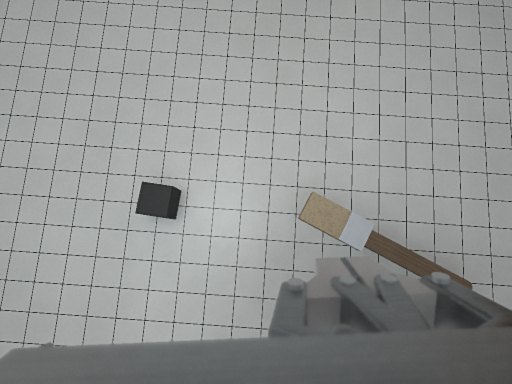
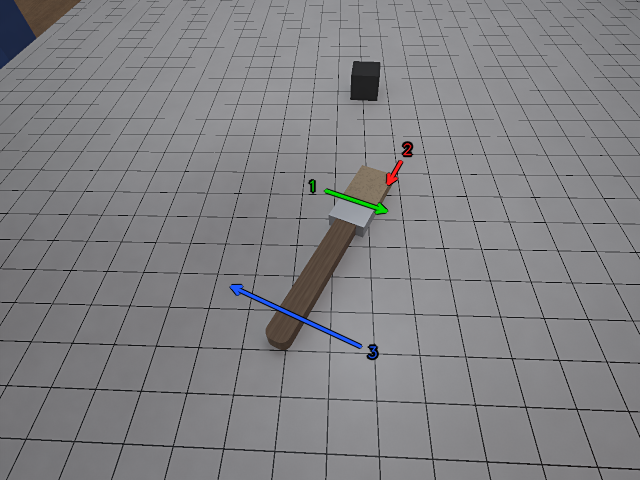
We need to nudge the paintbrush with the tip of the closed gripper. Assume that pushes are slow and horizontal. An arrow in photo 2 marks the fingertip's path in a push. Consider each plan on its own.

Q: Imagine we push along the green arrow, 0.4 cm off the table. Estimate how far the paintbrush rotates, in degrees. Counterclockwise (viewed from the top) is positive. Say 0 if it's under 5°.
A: -26

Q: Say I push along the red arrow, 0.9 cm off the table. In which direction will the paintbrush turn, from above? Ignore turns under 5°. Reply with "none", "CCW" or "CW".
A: none
